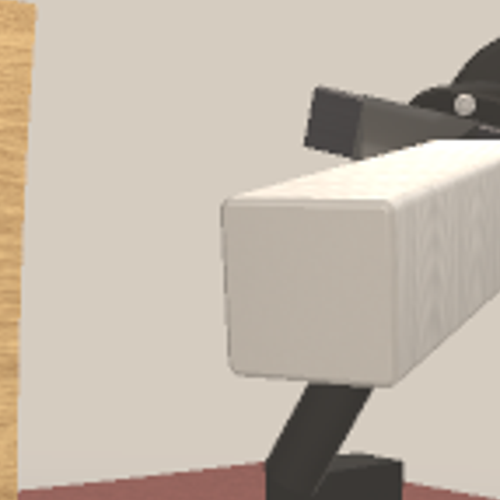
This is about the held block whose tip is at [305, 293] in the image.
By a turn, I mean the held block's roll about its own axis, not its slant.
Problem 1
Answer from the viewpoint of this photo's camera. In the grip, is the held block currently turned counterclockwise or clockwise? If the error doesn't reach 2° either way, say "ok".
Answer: Counterclockwise
